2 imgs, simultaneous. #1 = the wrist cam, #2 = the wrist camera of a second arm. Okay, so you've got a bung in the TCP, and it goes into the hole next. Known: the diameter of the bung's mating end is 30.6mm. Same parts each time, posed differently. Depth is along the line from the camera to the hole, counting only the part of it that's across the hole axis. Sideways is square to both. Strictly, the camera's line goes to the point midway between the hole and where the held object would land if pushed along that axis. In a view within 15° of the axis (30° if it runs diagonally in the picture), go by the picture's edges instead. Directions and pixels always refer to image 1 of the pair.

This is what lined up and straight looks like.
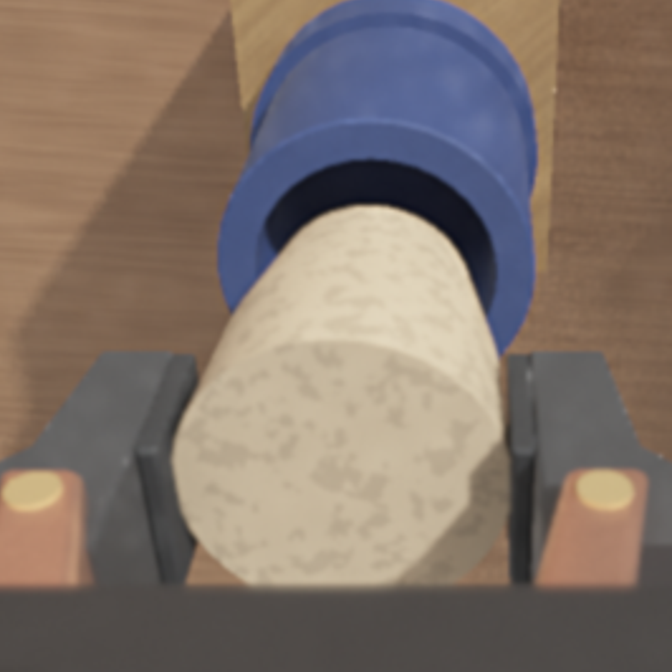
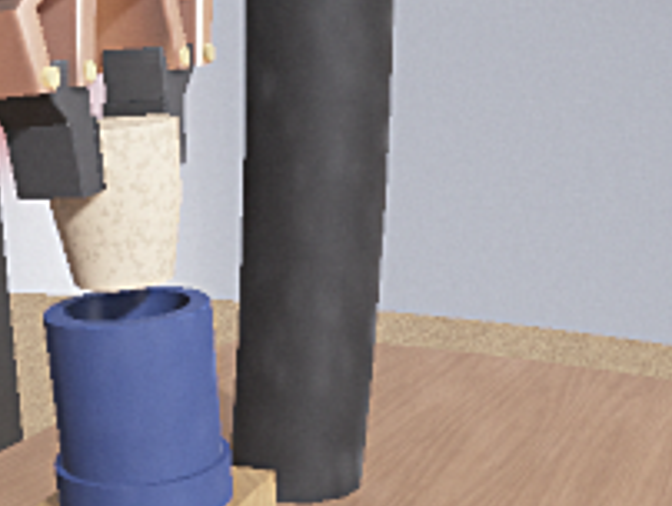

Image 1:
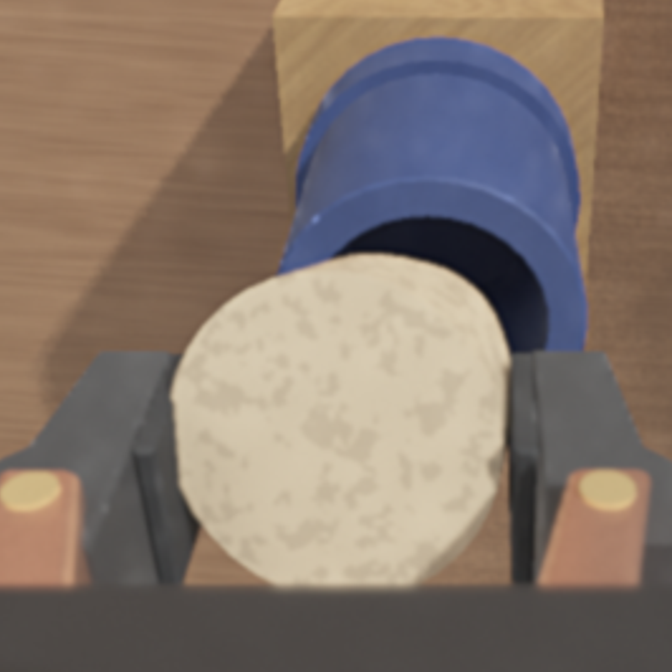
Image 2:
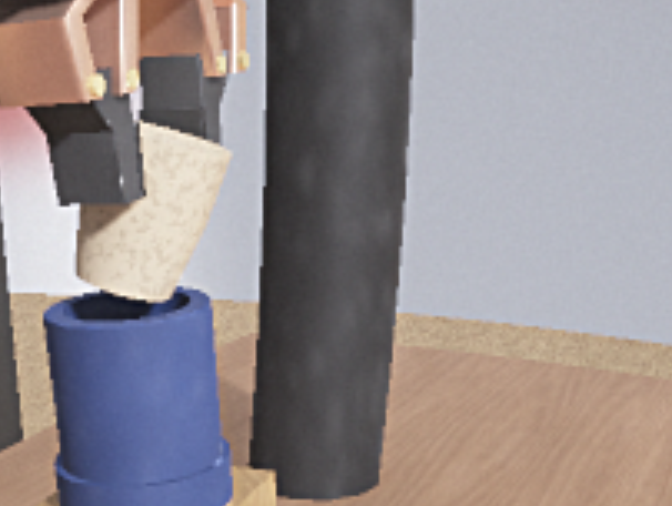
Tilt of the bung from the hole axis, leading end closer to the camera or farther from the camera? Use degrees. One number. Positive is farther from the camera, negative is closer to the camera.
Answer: 18
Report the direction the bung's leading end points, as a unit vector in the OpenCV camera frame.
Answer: [0.14, -0.26, 0.96]

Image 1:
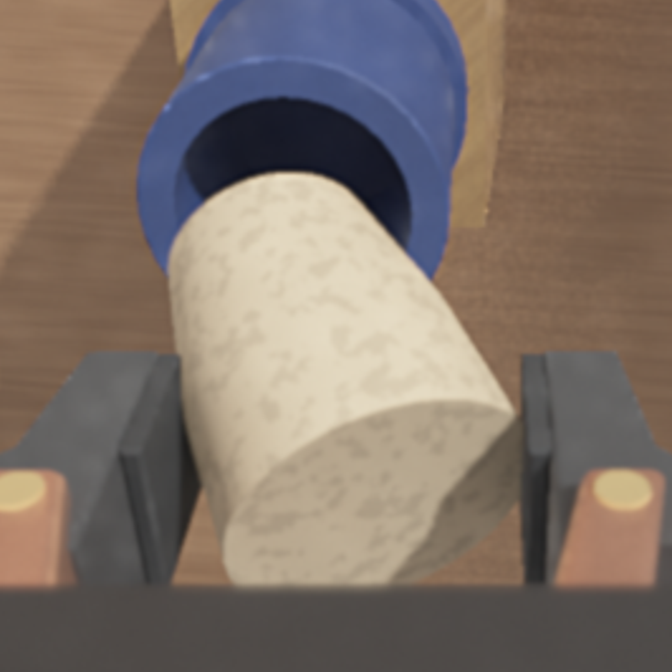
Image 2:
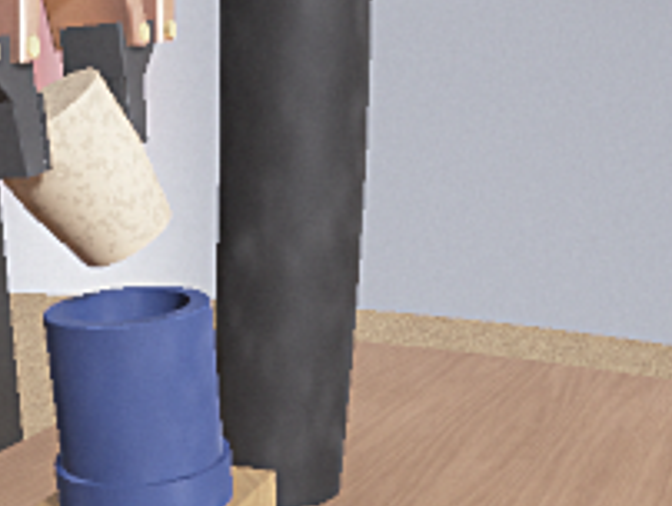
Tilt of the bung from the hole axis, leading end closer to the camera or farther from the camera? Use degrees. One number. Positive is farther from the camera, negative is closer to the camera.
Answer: -9
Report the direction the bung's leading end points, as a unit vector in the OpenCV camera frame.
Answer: [-0.39, -0.73, 0.56]

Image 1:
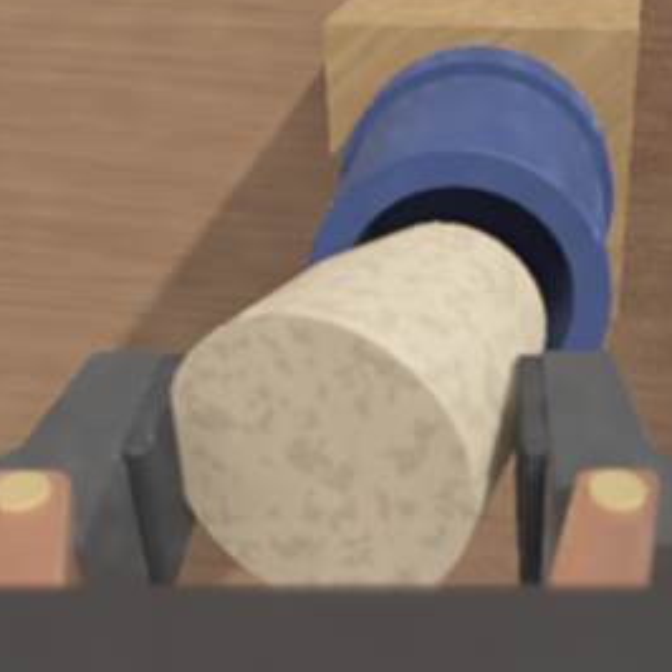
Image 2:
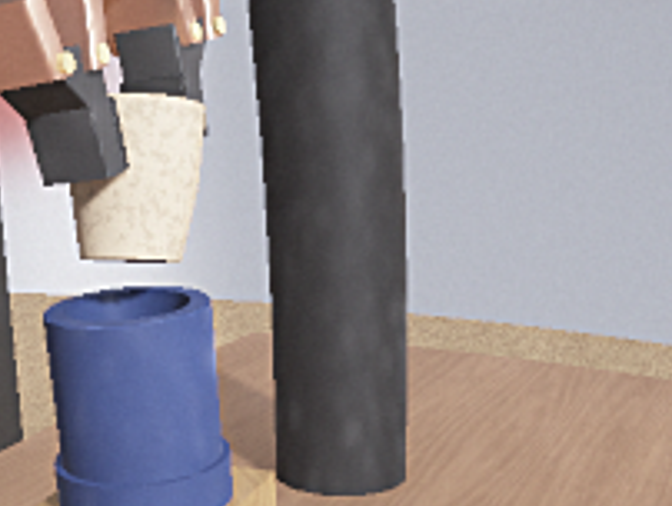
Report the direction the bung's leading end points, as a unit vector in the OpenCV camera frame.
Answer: [0.33, -0.45, 0.83]

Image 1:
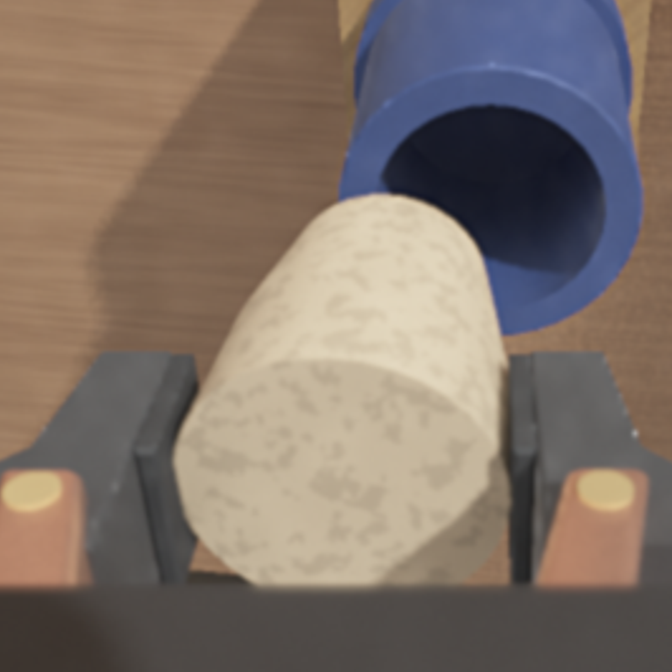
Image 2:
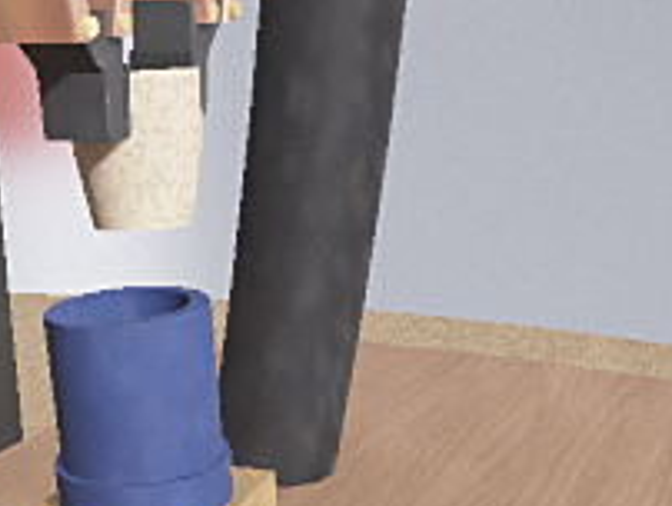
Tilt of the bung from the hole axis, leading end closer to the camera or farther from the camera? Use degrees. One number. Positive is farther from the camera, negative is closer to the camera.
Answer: 0
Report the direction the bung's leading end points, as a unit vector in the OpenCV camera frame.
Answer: [0.06, -0.62, 0.78]
